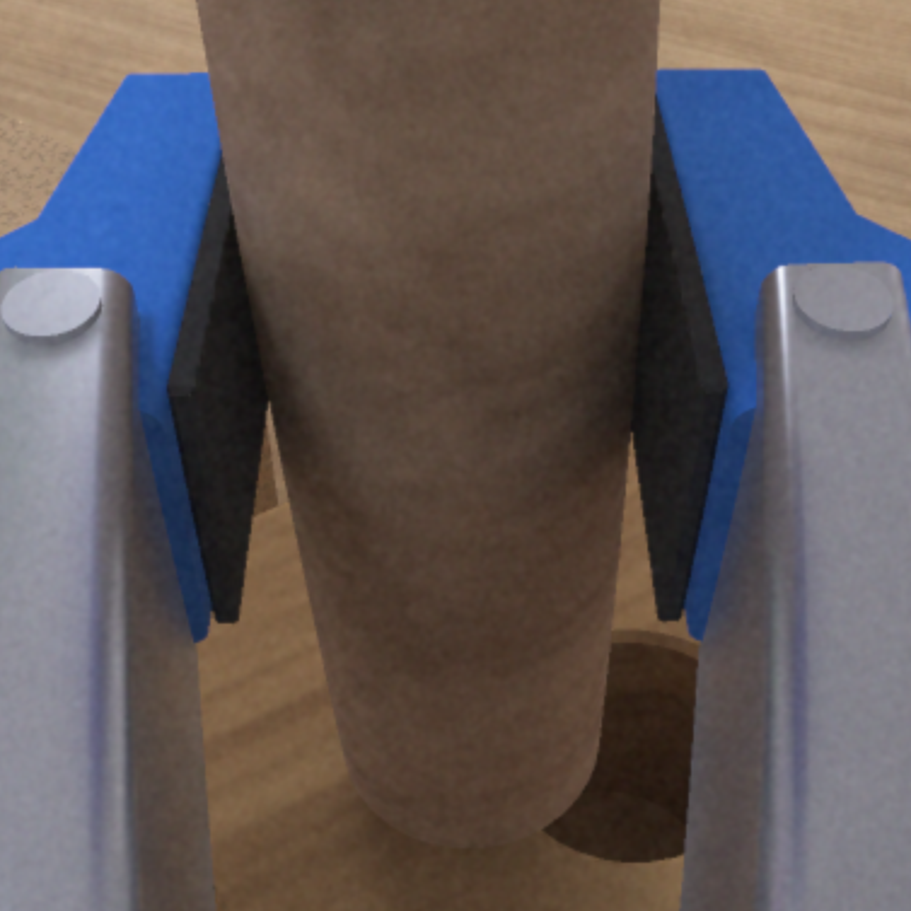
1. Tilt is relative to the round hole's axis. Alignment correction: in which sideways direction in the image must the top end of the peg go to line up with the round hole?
Right
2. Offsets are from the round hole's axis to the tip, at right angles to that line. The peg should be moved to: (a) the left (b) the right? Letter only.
b
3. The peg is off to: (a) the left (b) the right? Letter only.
a
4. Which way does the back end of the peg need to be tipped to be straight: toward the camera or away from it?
The back end needs to be tipped away from the camera.
